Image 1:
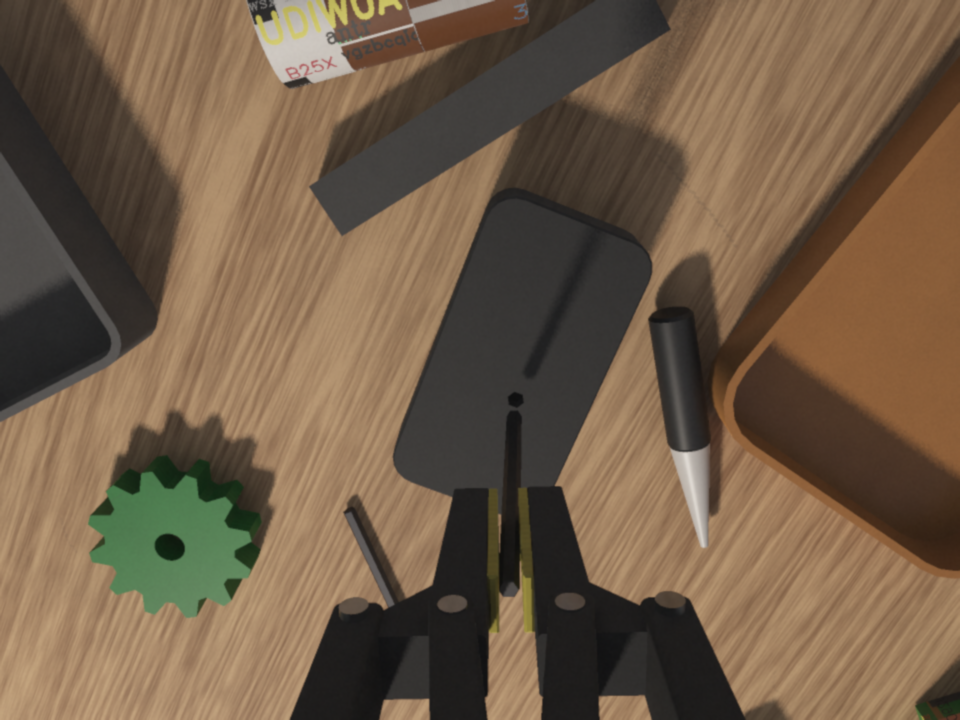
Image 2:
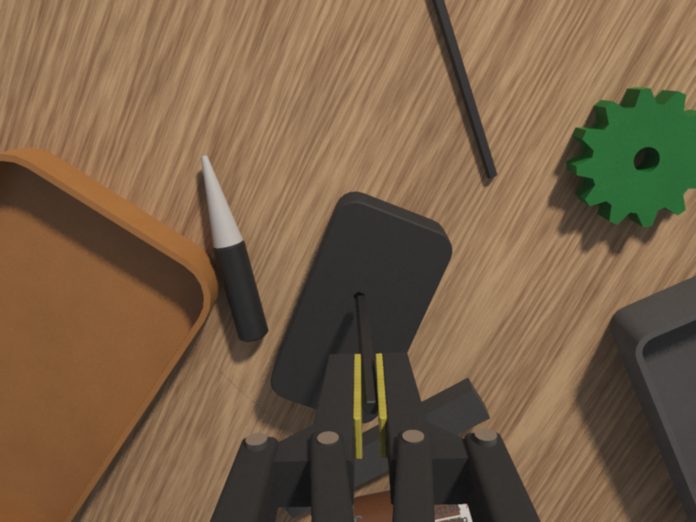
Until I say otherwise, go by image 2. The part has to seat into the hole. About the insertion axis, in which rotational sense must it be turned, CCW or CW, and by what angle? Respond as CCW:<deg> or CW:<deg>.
CW:23

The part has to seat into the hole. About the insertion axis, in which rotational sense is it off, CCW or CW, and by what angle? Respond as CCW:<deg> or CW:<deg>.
CCW:23

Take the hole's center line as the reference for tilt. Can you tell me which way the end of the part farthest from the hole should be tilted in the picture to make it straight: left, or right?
Left

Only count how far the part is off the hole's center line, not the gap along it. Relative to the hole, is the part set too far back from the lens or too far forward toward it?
Too far forward toward the lens, 1.8 mm.

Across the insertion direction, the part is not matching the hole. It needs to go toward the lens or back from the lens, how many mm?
Back from the lens, 1.8 mm.

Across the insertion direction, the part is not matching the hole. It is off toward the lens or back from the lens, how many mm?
Toward the lens, 1.8 mm.
